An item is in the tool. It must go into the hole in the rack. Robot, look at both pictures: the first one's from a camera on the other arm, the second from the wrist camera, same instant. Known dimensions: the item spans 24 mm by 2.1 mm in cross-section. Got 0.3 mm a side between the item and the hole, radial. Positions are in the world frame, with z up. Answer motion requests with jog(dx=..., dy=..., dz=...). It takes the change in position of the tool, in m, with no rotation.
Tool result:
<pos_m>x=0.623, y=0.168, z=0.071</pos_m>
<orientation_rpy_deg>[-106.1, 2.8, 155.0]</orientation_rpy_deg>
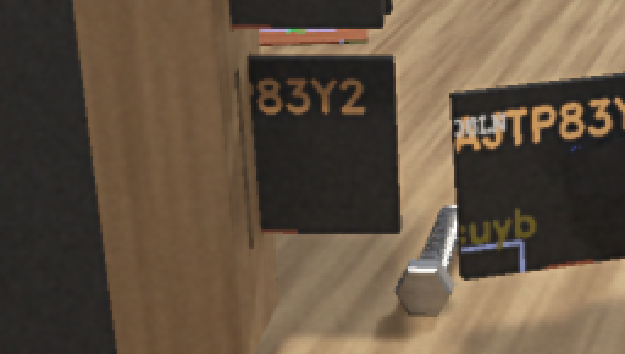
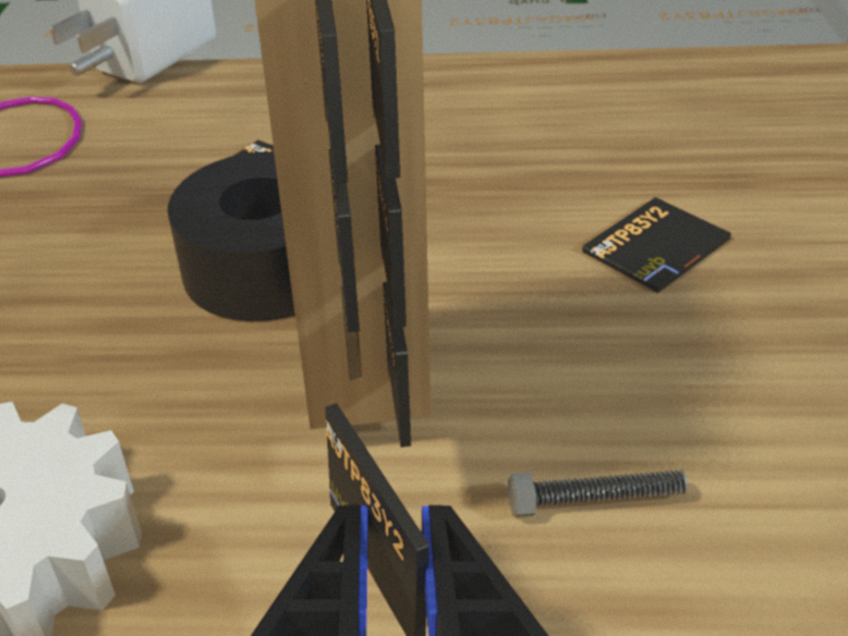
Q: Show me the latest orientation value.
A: [-106.1, 2.8, 155.0]
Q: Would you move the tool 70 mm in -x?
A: jog(dx=-0.070, dy=0.000, dz=0.000)
